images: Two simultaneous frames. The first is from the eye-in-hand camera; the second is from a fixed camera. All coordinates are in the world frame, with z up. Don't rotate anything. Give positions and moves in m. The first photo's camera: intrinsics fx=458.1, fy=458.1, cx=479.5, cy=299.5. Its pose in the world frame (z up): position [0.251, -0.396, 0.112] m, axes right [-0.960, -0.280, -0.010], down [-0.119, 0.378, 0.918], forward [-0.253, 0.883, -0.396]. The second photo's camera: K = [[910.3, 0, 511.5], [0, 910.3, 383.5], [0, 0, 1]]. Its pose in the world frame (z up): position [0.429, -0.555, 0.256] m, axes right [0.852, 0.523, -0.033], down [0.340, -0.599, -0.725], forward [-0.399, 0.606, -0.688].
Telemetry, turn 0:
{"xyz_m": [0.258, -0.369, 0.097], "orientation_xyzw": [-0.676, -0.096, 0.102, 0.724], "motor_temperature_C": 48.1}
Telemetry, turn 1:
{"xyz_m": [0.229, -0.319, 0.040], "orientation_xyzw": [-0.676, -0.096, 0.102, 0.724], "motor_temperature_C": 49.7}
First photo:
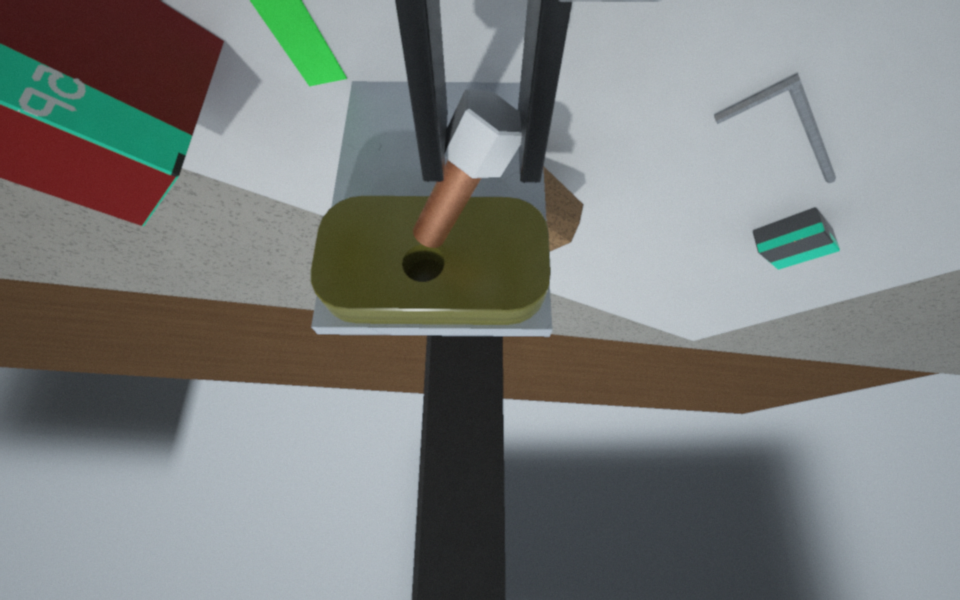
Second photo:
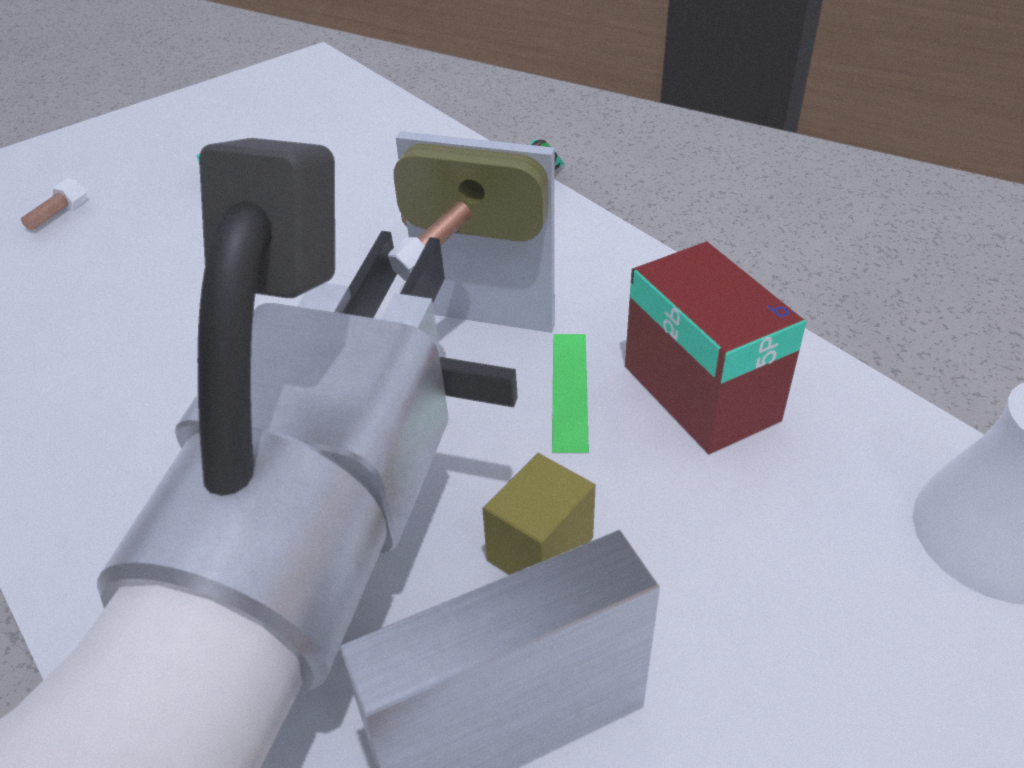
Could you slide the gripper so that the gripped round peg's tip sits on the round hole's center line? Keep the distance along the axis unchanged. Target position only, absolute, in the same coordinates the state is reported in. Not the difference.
[0.231, -0.319, 0.045]
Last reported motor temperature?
49.7 C
